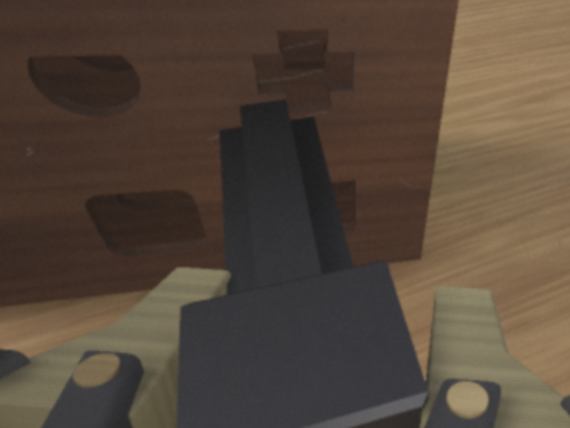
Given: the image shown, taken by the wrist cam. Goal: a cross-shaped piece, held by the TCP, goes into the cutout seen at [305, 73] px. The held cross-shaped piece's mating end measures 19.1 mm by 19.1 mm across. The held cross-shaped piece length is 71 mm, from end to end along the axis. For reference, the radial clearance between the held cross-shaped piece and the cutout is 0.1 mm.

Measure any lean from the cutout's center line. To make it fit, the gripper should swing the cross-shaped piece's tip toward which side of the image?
Right
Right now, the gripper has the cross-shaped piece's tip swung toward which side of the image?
Left
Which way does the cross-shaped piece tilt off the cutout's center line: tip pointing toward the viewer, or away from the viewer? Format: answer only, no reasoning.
away
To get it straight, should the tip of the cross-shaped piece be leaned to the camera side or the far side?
Lean it 4.6° to the camera side.
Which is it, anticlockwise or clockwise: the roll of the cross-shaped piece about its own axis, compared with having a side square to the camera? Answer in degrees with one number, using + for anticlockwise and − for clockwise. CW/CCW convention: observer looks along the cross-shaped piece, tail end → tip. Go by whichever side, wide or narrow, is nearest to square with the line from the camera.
+3.0
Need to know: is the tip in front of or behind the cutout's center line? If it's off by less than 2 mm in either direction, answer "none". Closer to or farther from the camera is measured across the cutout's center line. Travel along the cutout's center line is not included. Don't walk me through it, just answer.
behind
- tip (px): [271, 140]
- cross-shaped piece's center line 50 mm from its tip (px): [302, 338]
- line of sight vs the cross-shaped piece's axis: 36.4°
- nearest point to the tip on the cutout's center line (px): [306, 85]
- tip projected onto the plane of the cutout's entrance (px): [271, 127]
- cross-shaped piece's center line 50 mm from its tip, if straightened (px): [275, 356]
